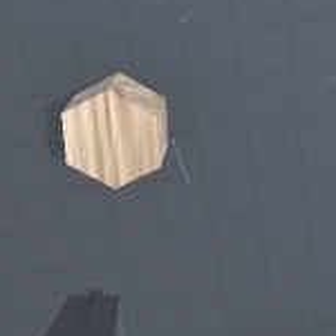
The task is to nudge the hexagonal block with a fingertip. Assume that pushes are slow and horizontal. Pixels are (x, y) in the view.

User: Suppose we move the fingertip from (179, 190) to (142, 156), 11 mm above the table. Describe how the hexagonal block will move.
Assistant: It slides along with almost no turn.
